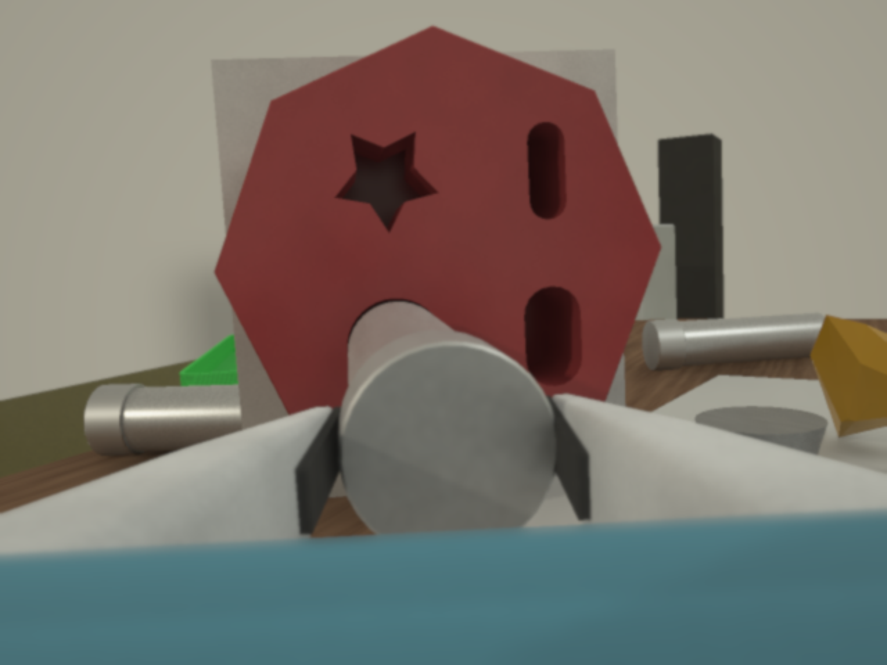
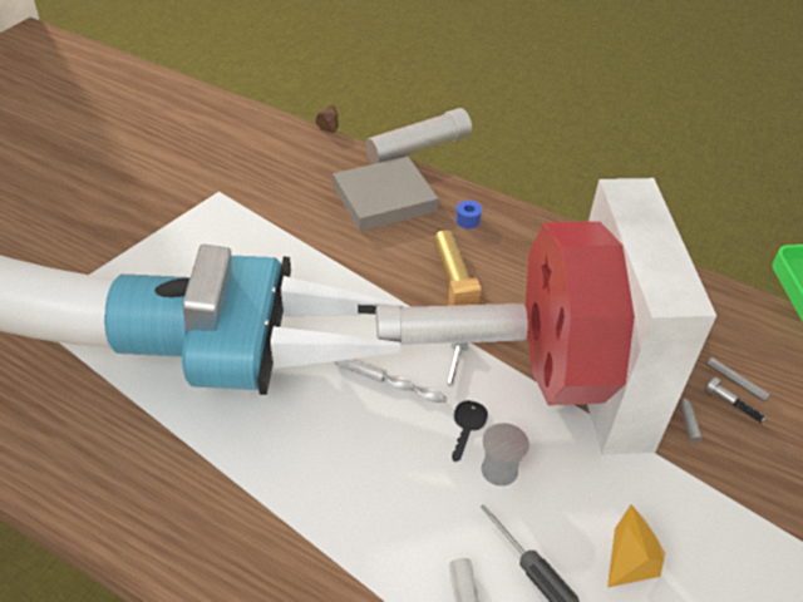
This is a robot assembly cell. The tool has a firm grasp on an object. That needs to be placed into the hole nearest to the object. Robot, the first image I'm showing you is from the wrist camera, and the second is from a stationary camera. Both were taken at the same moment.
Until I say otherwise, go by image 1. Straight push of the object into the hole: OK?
Yes. It's lined up and straight, so push it straight in.
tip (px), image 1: (398, 351)
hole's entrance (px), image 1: (396, 347)
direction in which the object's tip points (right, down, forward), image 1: [-0.12, -0.10, 0.99]
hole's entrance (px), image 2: (535, 321)
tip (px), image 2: (523, 321)
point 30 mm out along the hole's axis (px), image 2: (497, 322)
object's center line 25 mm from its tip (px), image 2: (491, 322)
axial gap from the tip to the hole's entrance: 10 mm
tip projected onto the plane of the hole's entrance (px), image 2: (535, 321)
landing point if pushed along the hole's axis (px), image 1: (396, 347)
